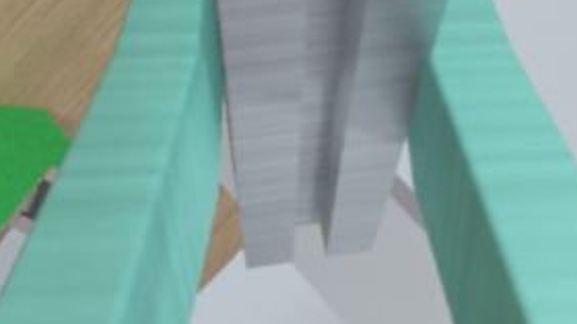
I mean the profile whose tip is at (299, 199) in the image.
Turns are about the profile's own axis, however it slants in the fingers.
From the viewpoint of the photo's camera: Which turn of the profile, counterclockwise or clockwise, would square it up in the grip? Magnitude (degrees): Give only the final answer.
7° clockwise
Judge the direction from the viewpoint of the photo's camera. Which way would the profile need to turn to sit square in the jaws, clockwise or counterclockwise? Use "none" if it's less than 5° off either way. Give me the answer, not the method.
Clockwise
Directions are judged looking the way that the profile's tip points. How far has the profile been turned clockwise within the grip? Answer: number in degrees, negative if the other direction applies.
-7
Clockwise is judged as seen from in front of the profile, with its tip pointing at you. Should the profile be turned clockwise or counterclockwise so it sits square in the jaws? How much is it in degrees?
7° counterclockwise
